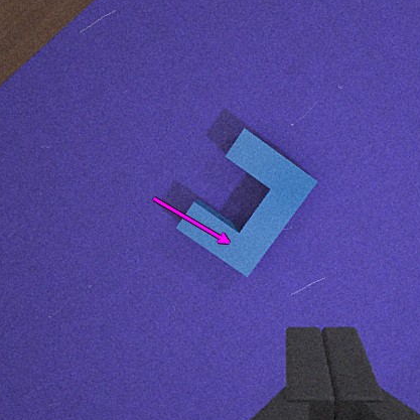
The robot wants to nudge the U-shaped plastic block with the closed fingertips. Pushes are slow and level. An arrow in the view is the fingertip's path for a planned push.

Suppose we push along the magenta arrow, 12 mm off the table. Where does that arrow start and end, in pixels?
From (154, 199) to (227, 241)

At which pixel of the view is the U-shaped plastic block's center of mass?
(252, 207)

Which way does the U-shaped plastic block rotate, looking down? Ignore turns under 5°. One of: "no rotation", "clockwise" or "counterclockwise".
counterclockwise
